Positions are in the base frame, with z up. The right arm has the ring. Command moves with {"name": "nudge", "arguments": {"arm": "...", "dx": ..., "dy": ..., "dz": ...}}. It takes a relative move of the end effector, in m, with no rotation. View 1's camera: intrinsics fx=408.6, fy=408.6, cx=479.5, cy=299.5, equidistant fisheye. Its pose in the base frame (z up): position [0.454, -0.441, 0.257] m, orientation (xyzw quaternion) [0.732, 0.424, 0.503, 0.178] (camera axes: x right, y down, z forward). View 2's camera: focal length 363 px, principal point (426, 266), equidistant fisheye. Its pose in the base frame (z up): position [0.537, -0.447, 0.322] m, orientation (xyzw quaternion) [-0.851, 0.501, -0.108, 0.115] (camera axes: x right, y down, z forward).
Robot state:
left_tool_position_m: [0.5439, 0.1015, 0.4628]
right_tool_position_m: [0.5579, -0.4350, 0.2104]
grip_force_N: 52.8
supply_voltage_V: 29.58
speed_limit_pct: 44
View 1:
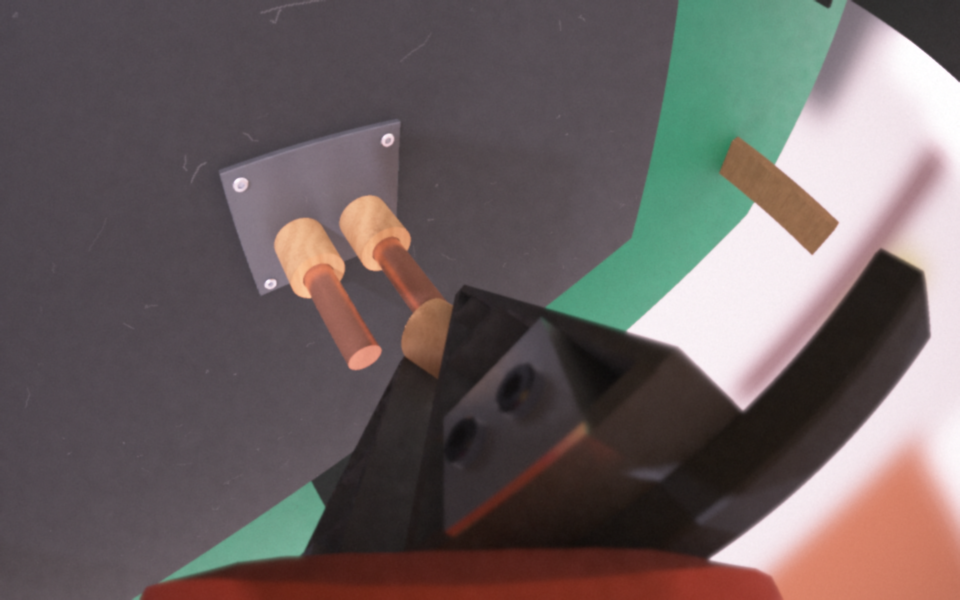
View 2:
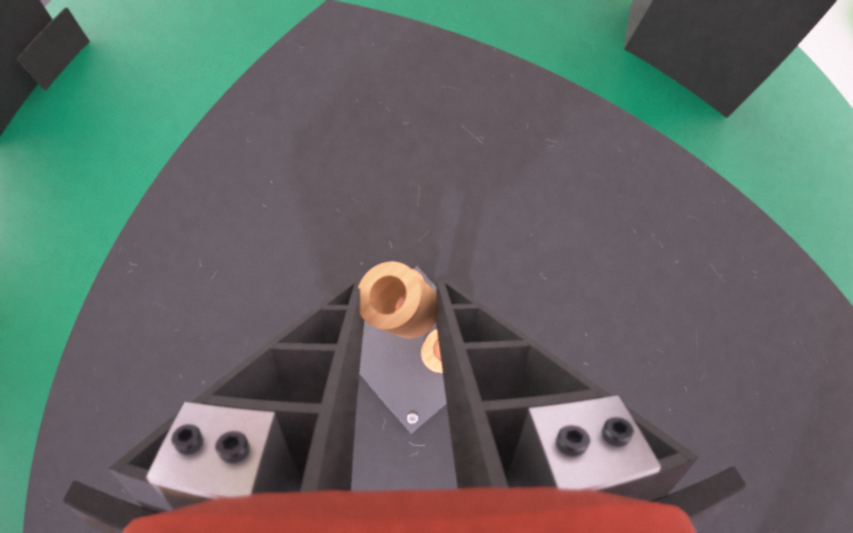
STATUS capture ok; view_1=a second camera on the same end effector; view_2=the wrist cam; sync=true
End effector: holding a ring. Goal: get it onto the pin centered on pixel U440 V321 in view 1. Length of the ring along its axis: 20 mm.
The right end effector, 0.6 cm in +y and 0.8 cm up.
{"name": "nudge", "arguments": {"arm": "right", "dx": 0.0000, "dy": 0.0060, "dz": 0.0080}}

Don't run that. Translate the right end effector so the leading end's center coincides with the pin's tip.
{"name": "nudge", "arguments": {"arm": "right", "dx": 0.0081, "dy": 0.0053, "dz": -0.0035}}
